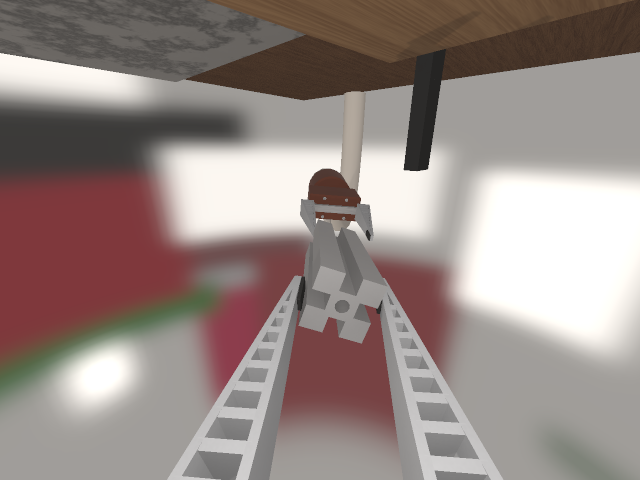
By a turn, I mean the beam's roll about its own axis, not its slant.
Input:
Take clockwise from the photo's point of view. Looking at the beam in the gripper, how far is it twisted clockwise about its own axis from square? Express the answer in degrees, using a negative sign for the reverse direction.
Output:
19.4

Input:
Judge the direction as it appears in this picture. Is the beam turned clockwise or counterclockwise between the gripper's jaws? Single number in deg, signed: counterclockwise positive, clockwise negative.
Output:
-19.4
